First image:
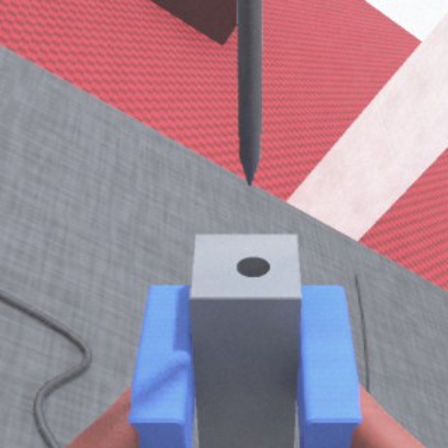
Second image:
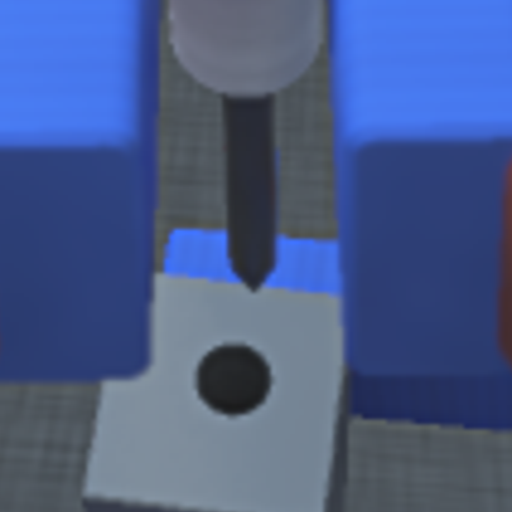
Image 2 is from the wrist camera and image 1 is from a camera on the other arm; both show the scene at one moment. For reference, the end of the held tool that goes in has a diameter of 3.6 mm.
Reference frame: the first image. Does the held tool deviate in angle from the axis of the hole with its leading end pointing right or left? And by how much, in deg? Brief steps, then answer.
Leading end at (249, 185)
20 mm back along its center line: (249, 66)
If it were straight, that would be at (249, 66)
The difference has a component of 0.0 px left
At about 6.88 px/mm, that's 0.0 / 6.88 = 0.0 mm
Its tail end leans asin(0.0 / 20) = 0° that way
Answer: 0°
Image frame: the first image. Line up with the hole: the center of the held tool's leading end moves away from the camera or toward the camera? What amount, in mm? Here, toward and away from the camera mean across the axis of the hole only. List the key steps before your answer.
The first image: leading end at (249, 185), hole at (253, 267)
The second image: leading end at (253, 290), hole at (233, 379)
Let g be the gap along the axis, d the offset away from the first image's camera, and s the offset to the right in the first image
s ≈ -0.6 mm
In the first image it looks 13.2 mm out along the axis: 0.79 g + 0.61 d = 13.2
In the second image it looks 1.8 mm across the axis (right is positive): -0.98 d + 0.18 s = 1.8
Solving: g = 18.2 mm, d = -1.9 mm
Answer: Away, 1.9 mm
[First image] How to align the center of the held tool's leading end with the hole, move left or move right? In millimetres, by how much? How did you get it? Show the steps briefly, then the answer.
Leading end at (249, 185), hole at (253, 267)
Gap along the axis ≈ 18.1 mm
Pushed straight in, it lands at (250, 273)
Its miss has a component of 3.1 px left
Scale that way ≈ 5.64 px/mm
Offset = 3.1 / 5.64 = 0.5 mm
Answer: Right, 0.5 mm
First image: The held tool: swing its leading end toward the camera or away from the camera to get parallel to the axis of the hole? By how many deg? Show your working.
Leading end at (249, 185)
20 mm back along its center line: (249, 66)
If it were straight, that would be at (249, 66)
The difference has a component of 0.0 px away from the camera
At about 2.95 px/mm, that's 0.0 / 2.95 = 0.0 mm
Its tail end leans asin(0.0 / 20) = 0° that way
Answer: 0°
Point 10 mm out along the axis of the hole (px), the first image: (253, 220)
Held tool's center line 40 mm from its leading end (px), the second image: (246, 12)
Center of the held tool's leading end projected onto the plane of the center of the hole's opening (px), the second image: (256, 388)
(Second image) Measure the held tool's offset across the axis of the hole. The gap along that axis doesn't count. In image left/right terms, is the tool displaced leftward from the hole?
No
